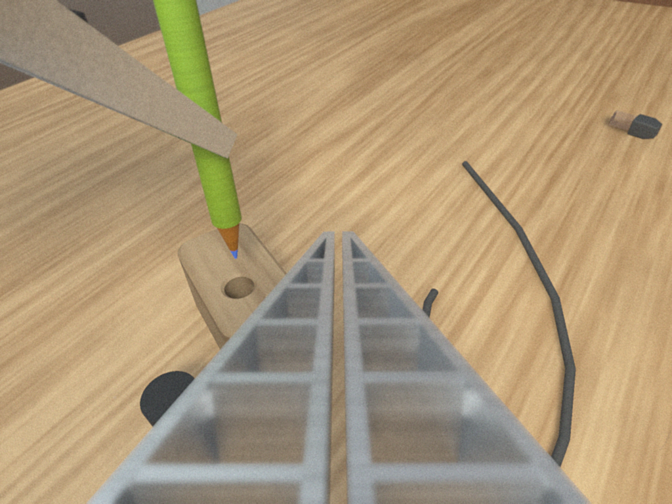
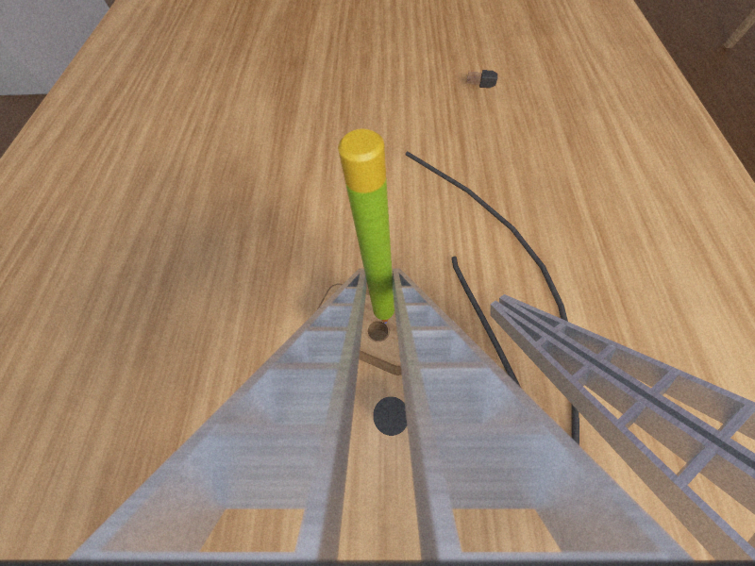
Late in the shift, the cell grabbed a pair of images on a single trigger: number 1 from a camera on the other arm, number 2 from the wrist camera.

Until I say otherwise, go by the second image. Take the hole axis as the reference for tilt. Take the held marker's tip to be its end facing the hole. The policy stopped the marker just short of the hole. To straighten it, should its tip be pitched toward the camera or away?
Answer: Its tip should be pitched away from the camera.
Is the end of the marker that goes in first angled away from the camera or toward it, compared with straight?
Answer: toward
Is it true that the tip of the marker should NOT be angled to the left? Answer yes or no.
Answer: no
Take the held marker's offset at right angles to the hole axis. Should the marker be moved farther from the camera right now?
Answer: Yes
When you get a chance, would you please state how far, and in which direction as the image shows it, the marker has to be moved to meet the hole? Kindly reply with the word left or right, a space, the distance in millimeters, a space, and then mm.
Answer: left 5 mm
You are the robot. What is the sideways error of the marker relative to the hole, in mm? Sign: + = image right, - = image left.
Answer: +5 mm
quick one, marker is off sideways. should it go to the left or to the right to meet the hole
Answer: to the left
